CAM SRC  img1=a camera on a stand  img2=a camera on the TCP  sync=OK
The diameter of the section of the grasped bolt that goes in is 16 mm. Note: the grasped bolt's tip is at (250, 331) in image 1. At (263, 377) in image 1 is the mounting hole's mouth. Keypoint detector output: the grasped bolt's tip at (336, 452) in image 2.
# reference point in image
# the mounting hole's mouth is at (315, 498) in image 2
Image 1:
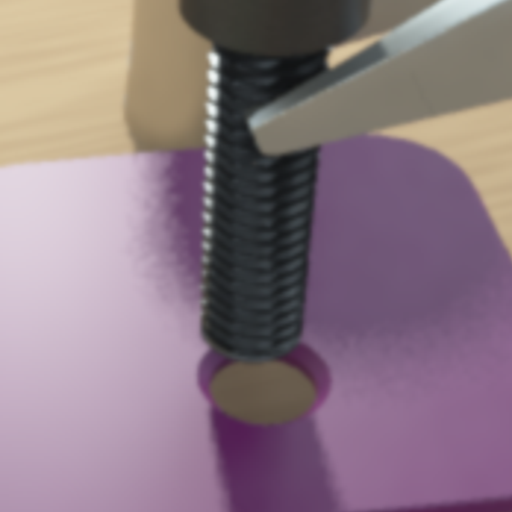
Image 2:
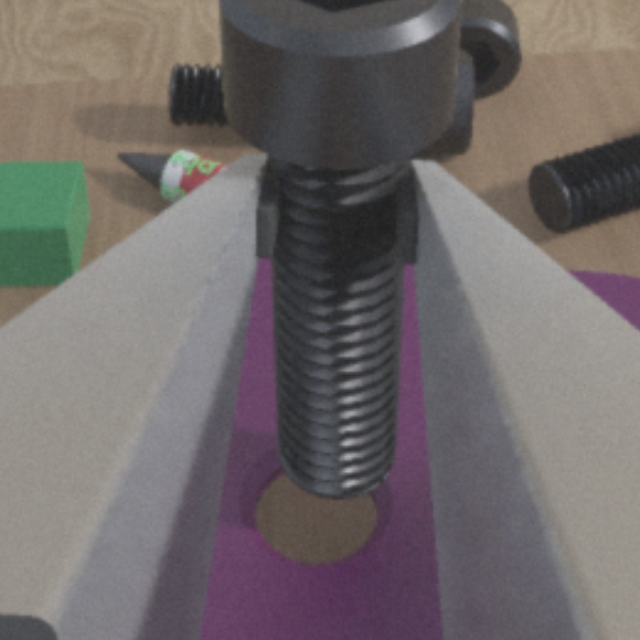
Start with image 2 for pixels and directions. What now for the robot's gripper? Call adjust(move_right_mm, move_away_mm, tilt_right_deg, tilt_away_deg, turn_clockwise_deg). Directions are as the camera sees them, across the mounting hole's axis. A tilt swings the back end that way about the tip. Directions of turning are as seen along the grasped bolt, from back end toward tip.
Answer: adjust(-2.9, -1.6, 0, 0, 0)
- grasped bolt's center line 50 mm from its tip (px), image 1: (270, 47)
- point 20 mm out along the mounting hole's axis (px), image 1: (272, 277)
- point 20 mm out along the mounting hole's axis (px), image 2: (313, 395)
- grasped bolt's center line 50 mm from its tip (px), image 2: (338, 147)
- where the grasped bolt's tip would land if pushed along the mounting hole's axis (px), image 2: (337, 488)
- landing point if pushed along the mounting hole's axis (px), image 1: (247, 366)

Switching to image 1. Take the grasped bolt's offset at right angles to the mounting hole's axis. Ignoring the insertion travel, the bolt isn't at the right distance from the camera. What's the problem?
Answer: It's too far from the camera.

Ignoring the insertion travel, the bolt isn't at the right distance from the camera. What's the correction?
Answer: Bring it closer to the camera.
